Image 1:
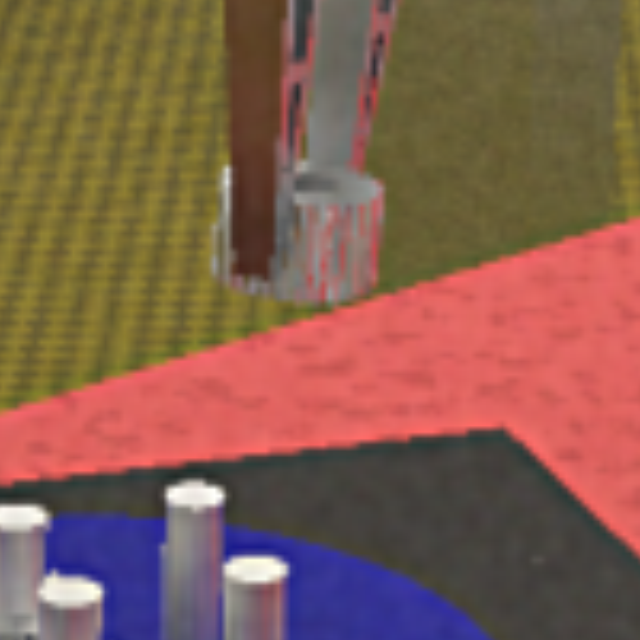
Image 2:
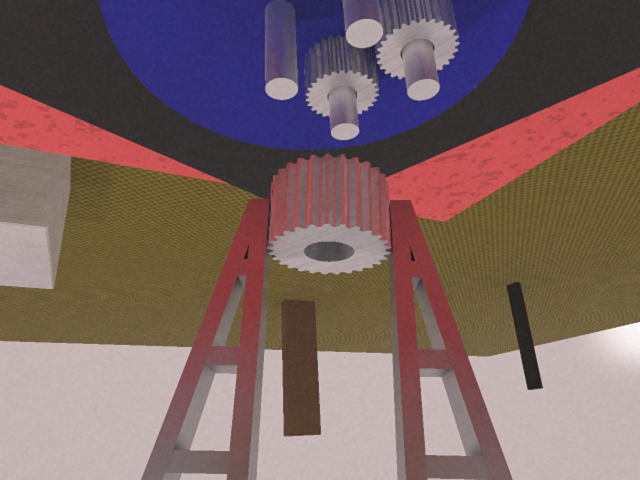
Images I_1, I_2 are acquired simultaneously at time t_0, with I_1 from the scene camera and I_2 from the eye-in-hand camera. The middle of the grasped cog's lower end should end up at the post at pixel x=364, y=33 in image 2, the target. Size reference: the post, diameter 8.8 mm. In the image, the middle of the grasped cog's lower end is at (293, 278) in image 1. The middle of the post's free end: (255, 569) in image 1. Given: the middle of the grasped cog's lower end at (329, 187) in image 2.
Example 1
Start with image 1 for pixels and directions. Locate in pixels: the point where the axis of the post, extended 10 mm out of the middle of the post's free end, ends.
(257, 503)
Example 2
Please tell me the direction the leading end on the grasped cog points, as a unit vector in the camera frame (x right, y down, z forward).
[-0.10, 0.97, 0.21]
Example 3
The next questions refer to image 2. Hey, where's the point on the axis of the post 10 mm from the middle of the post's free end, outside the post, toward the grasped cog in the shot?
(368, 67)
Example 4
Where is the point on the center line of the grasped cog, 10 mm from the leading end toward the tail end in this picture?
(329, 232)
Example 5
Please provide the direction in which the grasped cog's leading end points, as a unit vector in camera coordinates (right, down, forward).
[0.02, -0.91, 0.42]
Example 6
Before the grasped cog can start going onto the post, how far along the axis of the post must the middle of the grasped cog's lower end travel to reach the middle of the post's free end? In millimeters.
40.6 mm
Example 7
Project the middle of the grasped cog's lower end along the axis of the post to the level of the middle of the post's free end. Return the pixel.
(319, 34)
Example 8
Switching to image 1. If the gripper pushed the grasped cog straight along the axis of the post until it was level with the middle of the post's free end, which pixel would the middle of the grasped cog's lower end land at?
(285, 542)
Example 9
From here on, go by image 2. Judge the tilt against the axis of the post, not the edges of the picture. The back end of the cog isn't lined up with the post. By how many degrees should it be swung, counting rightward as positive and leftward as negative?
+3°
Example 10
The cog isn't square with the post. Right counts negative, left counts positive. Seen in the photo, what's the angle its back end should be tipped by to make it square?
-3°
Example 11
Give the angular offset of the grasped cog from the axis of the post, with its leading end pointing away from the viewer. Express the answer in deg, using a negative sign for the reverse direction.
3
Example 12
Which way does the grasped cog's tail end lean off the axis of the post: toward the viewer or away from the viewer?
Toward
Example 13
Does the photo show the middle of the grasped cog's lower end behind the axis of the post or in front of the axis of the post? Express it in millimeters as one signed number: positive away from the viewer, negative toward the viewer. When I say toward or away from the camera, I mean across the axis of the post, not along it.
-1.5
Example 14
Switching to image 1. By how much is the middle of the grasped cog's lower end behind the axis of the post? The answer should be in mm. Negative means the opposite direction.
9.6
